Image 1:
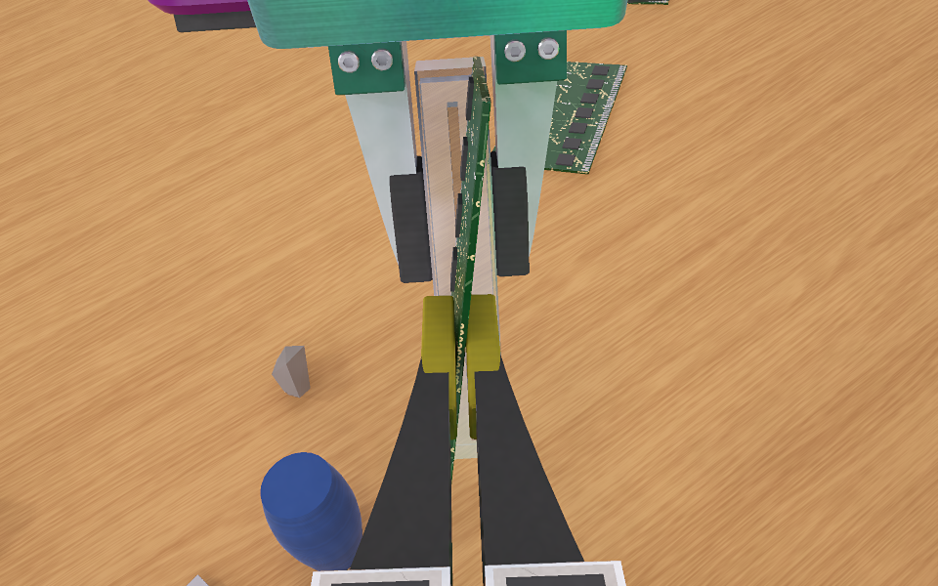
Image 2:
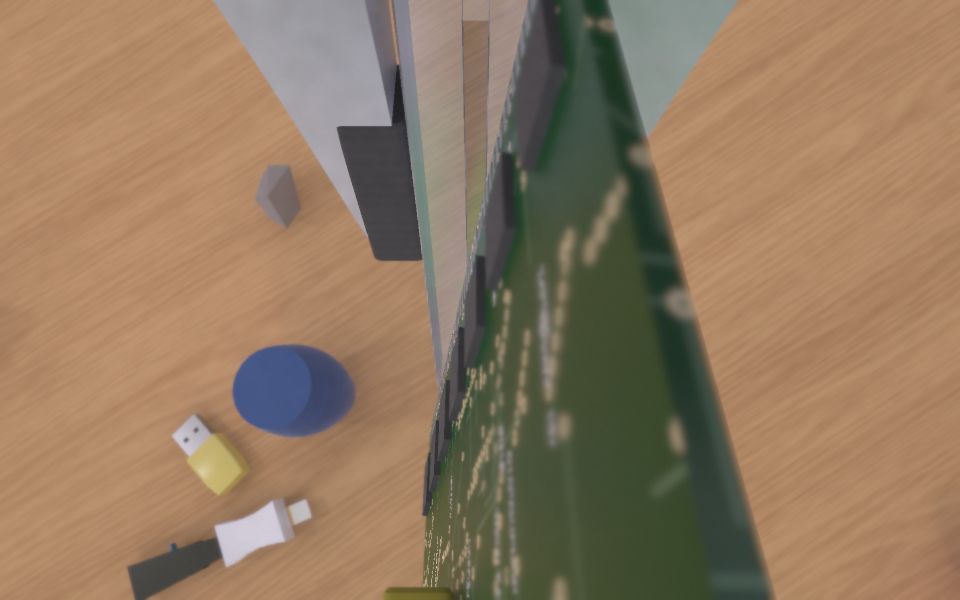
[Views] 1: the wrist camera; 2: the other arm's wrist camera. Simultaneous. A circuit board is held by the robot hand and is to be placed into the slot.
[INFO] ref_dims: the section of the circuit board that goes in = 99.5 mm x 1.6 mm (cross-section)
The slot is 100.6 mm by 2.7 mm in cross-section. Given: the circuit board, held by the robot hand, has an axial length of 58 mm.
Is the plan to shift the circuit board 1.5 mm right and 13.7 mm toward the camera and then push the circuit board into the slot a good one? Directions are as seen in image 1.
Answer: No. That move goes the wrong way. Roll the circuit board 9 degrees counterclockwise, as seen from its back end. Shift the circuit board 1.5 mm right and 13.7 mm away from the camera. Then guide it straight in.
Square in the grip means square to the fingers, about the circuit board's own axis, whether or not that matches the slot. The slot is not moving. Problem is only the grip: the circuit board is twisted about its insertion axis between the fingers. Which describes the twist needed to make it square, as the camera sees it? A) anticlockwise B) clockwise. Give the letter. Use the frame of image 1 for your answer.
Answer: A
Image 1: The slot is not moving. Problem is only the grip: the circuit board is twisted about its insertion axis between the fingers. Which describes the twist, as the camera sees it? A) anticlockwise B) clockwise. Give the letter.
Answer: B
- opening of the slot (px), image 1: (465, 289)
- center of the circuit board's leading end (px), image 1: (458, 249)
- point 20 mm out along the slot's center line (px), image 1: (466, 322)
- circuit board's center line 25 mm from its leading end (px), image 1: (459, 287)
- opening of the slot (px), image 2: (475, 311)
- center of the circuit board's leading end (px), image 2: (468, 286)
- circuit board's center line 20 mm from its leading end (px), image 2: (467, 416)
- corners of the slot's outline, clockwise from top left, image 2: (462, 35), (489, 35), (481, 426), (470, 426)
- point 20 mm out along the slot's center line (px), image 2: (475, 424)
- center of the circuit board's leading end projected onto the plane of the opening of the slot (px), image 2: (468, 259)
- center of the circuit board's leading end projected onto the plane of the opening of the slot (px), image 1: (458, 242)
